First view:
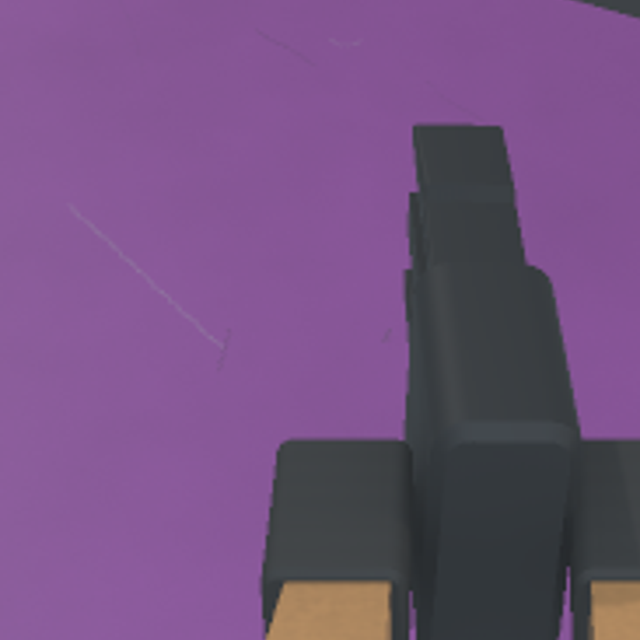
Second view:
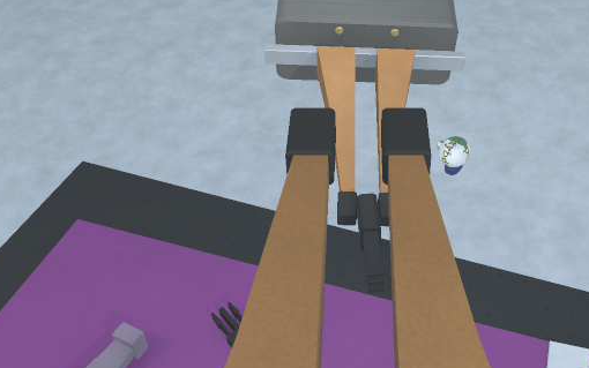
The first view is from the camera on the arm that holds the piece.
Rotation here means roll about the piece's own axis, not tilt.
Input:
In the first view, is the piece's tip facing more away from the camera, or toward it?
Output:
Away
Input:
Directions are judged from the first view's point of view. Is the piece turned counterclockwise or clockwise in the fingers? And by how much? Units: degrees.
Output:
Clockwise, 5 deg
